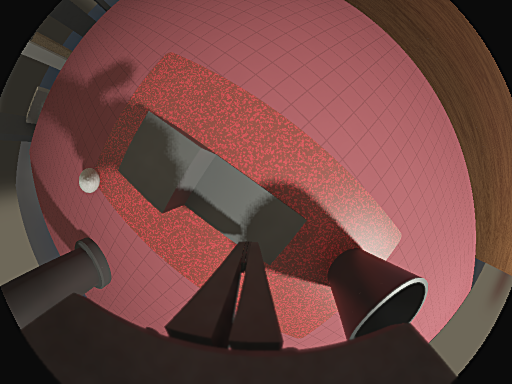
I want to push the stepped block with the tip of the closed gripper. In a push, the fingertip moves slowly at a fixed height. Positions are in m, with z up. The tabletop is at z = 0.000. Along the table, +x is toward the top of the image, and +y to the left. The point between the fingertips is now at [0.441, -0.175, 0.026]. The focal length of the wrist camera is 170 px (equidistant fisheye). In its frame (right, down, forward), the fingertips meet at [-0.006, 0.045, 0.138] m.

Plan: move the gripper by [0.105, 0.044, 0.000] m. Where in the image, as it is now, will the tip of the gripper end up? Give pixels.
[197, 120]

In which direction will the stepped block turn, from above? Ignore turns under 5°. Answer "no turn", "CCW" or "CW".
CCW

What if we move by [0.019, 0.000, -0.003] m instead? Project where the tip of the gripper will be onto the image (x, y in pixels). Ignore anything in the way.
[248, 223]
